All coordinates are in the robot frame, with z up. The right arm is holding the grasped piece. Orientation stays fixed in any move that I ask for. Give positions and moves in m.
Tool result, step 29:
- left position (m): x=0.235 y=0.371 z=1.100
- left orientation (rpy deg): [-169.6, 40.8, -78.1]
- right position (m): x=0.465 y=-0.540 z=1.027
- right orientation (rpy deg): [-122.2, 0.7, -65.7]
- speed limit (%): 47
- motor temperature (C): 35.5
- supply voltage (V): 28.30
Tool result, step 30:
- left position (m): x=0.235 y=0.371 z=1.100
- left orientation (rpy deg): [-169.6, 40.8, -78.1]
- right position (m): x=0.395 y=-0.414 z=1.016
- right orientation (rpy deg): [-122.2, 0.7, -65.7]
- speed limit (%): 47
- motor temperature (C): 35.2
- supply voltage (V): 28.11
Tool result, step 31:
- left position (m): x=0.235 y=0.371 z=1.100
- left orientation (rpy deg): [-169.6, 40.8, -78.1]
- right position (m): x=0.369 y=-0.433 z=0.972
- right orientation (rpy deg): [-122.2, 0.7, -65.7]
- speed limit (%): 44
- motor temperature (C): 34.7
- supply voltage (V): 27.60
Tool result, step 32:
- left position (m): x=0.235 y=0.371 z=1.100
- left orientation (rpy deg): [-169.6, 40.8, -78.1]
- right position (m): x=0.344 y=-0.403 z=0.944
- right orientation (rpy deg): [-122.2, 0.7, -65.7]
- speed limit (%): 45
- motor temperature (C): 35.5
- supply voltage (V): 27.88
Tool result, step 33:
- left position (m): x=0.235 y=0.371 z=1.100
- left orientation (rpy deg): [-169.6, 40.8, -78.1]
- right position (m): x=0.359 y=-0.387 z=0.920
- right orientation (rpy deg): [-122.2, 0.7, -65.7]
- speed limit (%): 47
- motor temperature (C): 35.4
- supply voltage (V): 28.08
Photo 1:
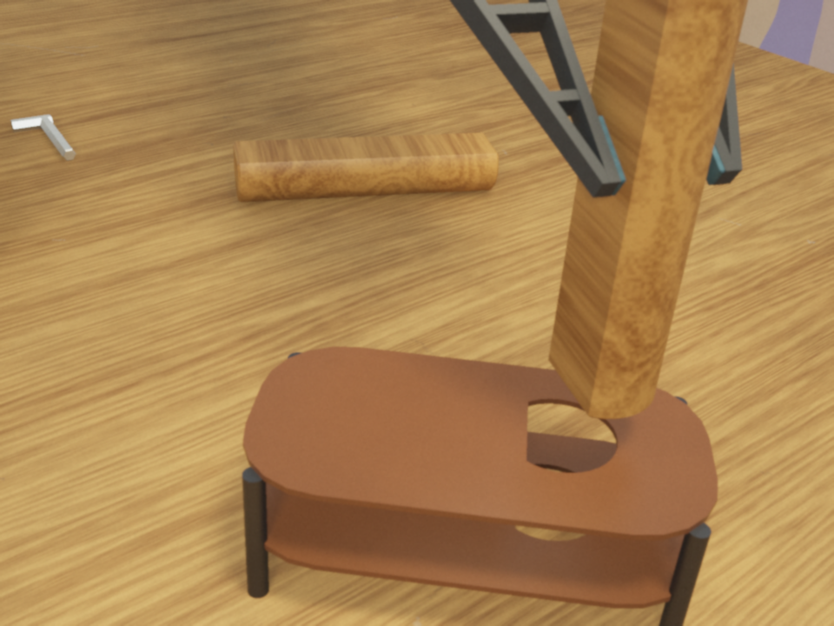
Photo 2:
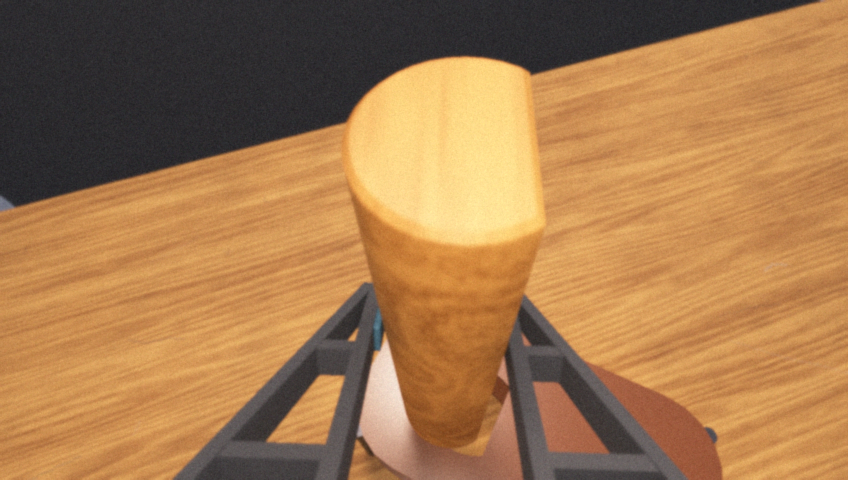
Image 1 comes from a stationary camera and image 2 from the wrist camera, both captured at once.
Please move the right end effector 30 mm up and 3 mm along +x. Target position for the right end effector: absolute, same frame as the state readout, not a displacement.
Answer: x=0.362 y=-0.387 z=0.950
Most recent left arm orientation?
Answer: [-169.6, 40.8, -78.1]
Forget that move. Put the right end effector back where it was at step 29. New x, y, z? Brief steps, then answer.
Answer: Now at x=0.359 y=-0.387 z=0.920
Move by x=0.106 y=-0.153 z=0.107
x: 0.359 + 0.106 = 0.465
y: -0.387 - 0.153 = -0.540
z: 0.920 + 0.107 = 1.027
So: x=0.465 y=-0.540 z=1.027
